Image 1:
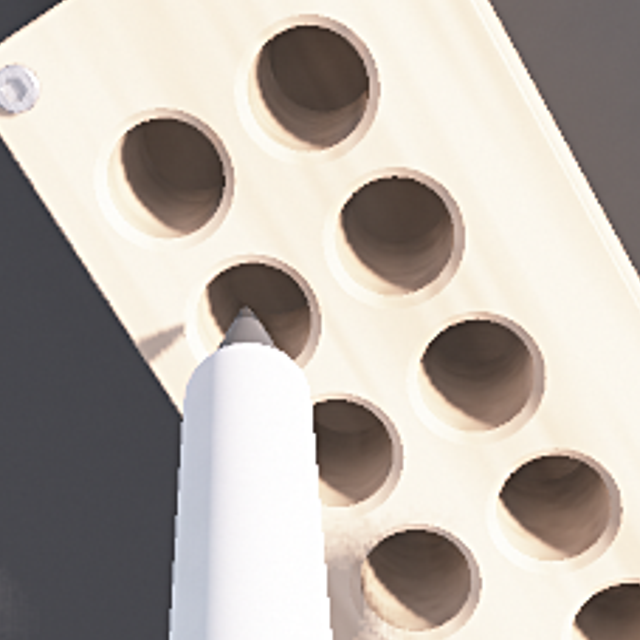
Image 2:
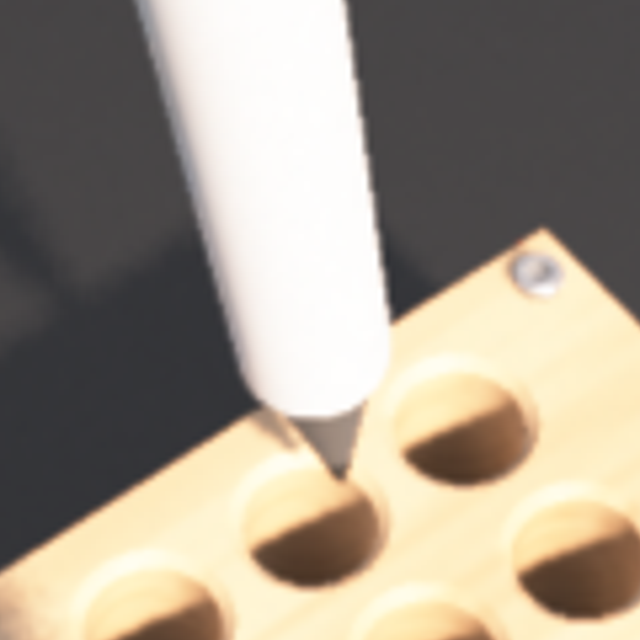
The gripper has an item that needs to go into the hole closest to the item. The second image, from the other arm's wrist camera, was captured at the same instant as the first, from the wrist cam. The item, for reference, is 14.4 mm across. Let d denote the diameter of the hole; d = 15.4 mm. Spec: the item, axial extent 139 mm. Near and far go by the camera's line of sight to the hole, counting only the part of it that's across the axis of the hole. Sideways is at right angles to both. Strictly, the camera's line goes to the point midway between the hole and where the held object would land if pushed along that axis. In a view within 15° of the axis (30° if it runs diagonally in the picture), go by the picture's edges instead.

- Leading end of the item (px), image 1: (246, 312)
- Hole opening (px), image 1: (252, 322)
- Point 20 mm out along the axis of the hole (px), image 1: (236, 366)
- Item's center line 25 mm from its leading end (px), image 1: (247, 393)
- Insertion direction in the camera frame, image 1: [0.11, -0.41, 0.90]
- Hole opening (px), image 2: (309, 519)
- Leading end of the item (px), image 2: (341, 477)
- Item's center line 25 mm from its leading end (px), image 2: (317, 362)
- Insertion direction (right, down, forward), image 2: [-0.02, 0.38, 0.92]
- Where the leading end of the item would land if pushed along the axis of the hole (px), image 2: (340, 517)
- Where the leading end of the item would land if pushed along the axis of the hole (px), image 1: (252, 296)
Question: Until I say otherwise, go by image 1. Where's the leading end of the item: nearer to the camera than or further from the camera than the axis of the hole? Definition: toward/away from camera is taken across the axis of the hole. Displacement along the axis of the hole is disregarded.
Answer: Nearer
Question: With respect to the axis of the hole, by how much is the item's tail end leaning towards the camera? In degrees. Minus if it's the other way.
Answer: -4
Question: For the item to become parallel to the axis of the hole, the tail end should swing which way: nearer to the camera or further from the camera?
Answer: Nearer
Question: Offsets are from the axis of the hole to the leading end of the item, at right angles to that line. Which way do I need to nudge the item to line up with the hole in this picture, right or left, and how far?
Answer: Right, 1.2 mm
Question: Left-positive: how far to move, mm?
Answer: -1.2 mm
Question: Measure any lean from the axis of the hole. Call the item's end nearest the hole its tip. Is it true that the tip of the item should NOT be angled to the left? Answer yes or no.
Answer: yes
